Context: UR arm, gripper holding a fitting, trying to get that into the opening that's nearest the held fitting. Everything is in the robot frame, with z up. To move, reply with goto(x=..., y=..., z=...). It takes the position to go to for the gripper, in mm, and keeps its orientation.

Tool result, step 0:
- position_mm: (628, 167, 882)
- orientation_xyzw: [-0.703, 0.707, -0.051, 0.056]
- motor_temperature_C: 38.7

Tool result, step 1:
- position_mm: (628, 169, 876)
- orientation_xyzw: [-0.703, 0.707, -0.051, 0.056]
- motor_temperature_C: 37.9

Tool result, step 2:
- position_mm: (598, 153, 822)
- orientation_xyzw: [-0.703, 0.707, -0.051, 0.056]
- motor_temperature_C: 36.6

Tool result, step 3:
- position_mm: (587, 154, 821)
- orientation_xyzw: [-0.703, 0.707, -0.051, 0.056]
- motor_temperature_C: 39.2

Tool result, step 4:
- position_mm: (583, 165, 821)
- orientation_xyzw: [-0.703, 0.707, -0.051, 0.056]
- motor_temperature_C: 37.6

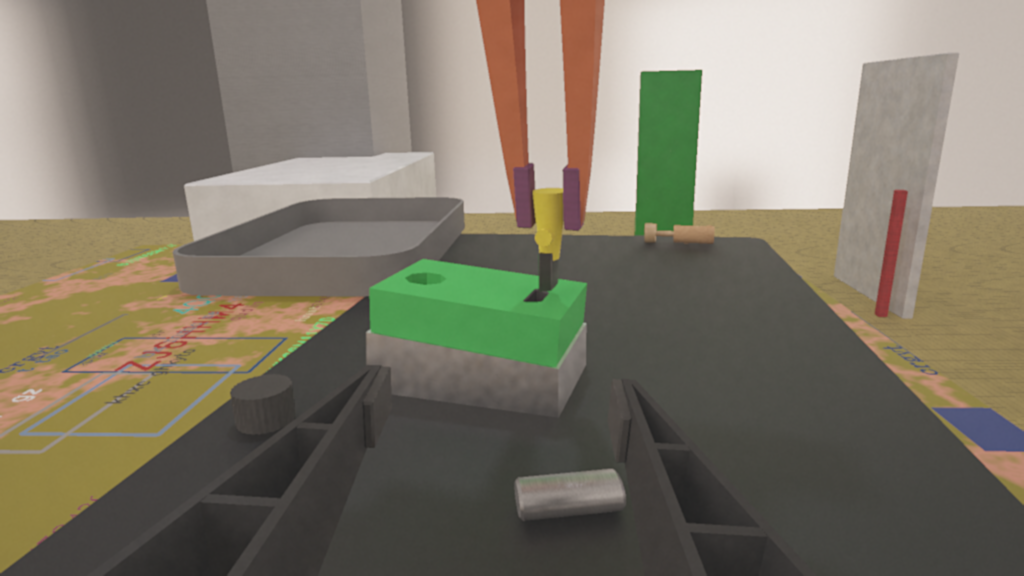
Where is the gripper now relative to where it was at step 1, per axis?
(-45, -4, -55)
